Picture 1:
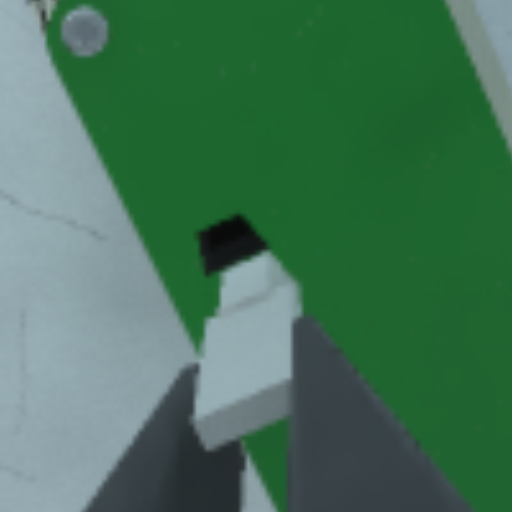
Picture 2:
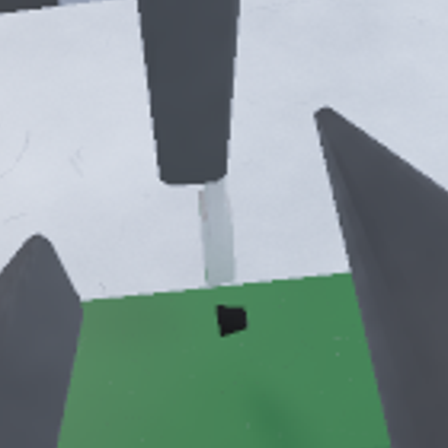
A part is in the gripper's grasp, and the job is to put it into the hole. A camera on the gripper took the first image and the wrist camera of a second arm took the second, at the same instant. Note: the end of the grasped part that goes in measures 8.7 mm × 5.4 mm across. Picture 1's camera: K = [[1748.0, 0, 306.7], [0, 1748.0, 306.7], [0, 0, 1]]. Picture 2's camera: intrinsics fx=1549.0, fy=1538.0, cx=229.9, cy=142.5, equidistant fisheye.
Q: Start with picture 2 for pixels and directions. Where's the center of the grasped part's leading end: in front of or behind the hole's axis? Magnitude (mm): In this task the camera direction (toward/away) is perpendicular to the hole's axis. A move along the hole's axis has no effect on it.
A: in front, 3 mm

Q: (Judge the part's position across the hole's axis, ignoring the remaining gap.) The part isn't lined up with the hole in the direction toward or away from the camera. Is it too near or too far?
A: Too near

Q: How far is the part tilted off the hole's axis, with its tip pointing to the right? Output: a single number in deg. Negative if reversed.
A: 0
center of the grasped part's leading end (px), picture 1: [255, 281]
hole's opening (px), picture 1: [228, 242]
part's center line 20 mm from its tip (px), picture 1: [253, 331]
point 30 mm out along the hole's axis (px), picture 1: [220, 309]
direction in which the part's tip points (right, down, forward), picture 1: [-0.02, -0.27, 0.96]
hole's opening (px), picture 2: [232, 319]
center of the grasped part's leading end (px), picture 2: [219, 272]
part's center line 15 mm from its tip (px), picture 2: [215, 211]
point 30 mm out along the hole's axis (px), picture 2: [226, 201]
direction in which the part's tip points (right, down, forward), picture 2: [0.04, 0.79, 0.62]
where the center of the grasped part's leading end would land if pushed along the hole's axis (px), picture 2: [222, 331]
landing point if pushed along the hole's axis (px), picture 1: [257, 248]

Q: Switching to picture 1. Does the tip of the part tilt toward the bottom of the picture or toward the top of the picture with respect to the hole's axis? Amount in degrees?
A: 0°

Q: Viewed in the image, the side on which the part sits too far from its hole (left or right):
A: Right

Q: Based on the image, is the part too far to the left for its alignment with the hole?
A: No
